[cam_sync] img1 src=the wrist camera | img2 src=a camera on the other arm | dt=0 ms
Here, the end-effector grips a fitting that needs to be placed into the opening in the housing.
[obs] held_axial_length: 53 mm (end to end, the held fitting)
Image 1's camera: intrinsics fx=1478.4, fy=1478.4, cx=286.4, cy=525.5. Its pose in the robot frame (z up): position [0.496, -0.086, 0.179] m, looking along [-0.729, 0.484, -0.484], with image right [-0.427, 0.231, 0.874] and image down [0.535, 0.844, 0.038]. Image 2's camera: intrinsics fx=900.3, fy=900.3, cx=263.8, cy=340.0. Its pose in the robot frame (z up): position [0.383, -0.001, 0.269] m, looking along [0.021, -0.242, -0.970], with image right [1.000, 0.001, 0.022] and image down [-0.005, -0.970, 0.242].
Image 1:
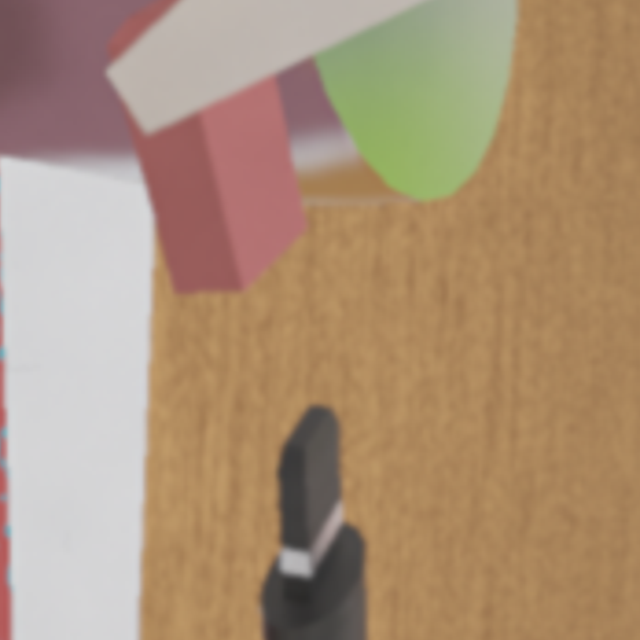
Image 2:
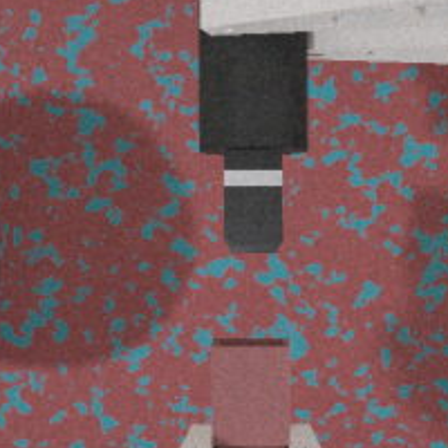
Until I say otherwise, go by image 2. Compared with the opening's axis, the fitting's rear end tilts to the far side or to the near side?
far side
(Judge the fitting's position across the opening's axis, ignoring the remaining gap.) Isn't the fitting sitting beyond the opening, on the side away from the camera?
No
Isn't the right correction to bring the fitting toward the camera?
No
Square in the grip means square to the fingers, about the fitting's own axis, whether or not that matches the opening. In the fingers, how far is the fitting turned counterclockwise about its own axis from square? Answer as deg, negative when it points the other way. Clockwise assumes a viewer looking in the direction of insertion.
19
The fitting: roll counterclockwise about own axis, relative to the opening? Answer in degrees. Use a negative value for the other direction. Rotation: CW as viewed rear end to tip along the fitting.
-4
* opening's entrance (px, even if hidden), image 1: (242, 260)
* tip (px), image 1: (307, 424)
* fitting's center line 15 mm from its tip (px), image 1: (313, 550)
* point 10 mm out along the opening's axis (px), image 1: (265, 357)
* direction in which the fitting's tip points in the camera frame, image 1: [-0.04, -0.82, -0.57]
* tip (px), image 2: (253, 252)
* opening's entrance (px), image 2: (250, 342)
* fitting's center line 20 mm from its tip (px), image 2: (253, 139)
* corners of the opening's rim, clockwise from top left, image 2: (221, 339), (280, 339), (281, 344), (220, 344)
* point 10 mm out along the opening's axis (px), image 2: (250, 288)
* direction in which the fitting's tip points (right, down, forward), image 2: [0.00, 1.00, 0.04]
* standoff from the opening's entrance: 17.0 mm
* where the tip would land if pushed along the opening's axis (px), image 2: (254, 346)
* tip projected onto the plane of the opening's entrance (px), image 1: (270, 261)
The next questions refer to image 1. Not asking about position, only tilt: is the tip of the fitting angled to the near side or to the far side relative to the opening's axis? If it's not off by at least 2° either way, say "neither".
near side
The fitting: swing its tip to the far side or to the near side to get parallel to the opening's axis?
far side
